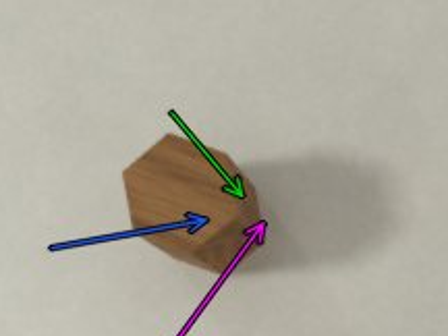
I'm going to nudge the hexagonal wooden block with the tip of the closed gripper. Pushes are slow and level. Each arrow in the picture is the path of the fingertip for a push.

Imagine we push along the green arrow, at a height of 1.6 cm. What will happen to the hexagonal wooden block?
It slides, and turns clockwise by about 50° (seen from above).
